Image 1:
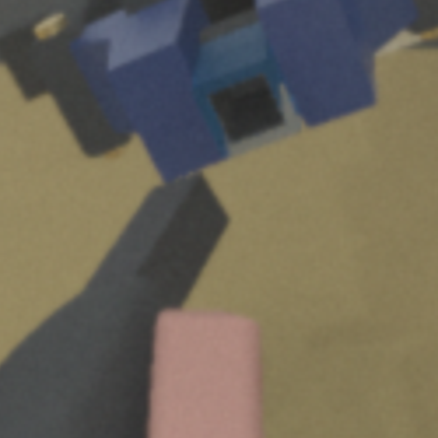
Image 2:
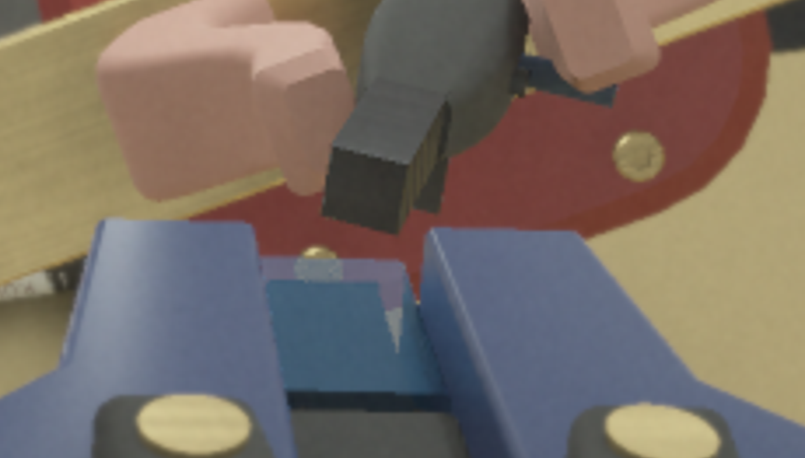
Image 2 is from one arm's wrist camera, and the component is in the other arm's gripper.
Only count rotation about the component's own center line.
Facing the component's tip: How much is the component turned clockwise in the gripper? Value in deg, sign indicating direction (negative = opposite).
30

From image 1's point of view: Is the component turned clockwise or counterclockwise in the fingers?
counterclockwise

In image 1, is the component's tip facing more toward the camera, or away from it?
away
